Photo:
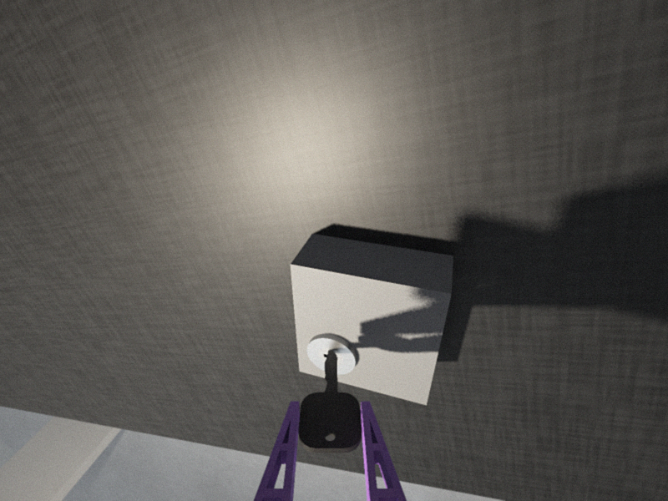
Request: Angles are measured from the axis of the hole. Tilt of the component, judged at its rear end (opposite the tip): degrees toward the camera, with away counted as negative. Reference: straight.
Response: 8°

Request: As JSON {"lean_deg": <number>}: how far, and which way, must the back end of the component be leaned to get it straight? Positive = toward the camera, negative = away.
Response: {"lean_deg": -8}

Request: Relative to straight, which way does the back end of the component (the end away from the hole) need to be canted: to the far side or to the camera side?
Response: Far side

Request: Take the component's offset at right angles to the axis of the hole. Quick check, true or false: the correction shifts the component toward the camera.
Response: False

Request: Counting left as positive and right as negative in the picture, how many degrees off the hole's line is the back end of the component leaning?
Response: -16°

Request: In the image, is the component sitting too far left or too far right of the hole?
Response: Left

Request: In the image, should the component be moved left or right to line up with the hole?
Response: Right
